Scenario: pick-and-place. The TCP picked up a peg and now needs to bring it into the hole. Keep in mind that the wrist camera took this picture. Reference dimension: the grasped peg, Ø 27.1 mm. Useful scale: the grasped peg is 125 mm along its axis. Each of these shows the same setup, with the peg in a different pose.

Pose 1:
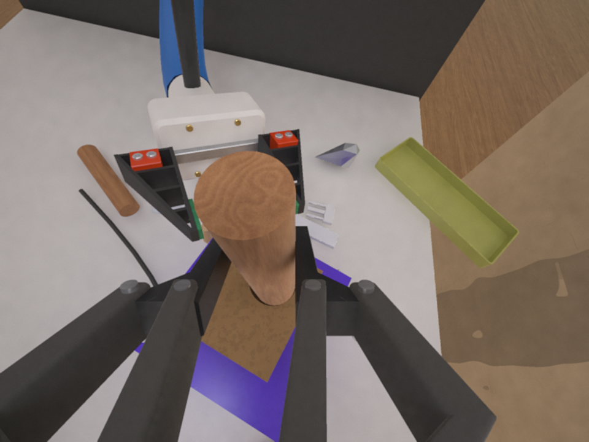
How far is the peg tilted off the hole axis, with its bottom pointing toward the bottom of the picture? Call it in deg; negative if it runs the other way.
-2
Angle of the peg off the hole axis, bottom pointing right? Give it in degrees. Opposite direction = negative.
8
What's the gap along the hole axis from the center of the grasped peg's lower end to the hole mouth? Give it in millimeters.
Can't tell exactly when looking along the axis: about 0 to 17 mm. A side view would help.

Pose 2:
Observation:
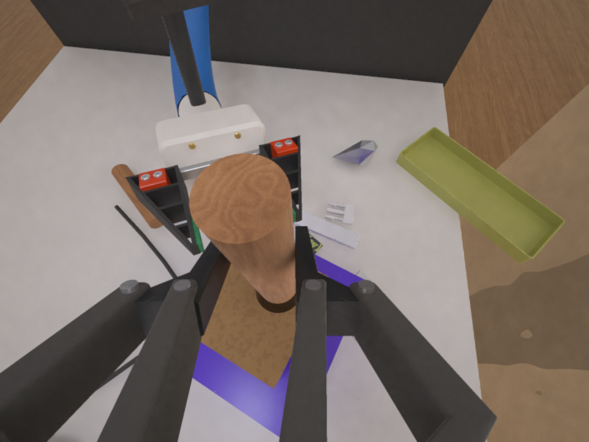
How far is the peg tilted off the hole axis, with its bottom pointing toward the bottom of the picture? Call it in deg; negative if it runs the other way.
-3
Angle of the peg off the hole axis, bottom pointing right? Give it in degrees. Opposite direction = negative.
2
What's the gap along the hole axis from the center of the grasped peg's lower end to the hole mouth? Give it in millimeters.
Can't tell exactly when looking along the axis: about 2 to 23 mm. A side view would help.

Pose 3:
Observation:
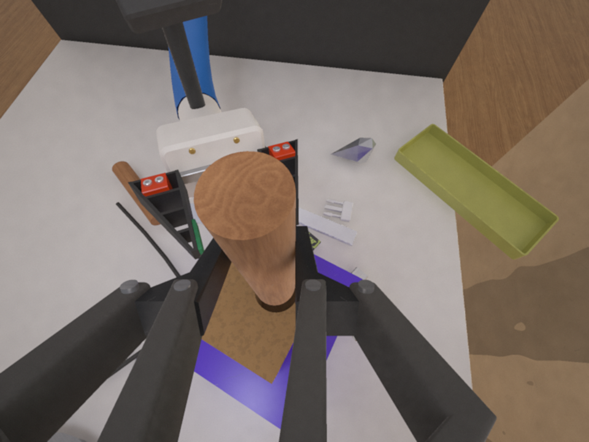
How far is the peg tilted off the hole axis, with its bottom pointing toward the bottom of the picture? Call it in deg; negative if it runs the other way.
0
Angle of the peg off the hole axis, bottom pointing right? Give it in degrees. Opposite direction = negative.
0
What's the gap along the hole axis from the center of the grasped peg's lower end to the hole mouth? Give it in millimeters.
Can't tell exactly when looking along the axis: about 10 to 32 mm. A side view would help.
